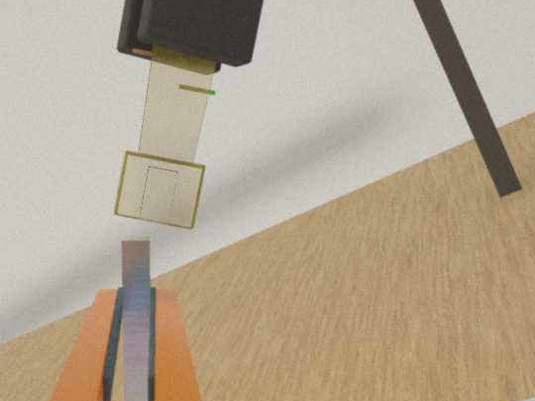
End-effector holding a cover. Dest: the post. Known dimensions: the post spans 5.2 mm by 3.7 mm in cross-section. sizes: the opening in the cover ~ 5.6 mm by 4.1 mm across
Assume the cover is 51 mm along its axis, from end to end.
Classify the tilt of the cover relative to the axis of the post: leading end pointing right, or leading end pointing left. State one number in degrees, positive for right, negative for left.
-11

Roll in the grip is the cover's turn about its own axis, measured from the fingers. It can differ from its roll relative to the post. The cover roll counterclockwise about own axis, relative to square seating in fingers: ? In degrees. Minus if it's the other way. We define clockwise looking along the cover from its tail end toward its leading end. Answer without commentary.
-19

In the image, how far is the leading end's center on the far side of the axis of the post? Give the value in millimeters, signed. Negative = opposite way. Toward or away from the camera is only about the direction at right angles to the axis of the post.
5.1

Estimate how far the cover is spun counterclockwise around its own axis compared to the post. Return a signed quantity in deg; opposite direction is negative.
-1

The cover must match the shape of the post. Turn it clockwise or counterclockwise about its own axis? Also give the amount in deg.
1 deg counterclockwise

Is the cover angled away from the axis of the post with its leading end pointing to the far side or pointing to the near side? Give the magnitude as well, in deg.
8 deg to the near side

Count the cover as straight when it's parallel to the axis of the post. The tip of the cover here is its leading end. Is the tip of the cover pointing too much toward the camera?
Yes

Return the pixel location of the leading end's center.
[153, 221]

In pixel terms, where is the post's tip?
[136, 238]

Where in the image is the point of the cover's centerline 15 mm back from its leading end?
[168, 142]

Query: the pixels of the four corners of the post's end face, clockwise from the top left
[122, 236], [150, 236], [150, 240], [121, 240]

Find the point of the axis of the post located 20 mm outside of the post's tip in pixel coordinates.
[135, 127]

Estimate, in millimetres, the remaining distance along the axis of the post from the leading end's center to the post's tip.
2.3 mm

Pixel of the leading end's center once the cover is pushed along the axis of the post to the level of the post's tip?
[153, 233]

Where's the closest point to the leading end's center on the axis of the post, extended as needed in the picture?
[136, 226]
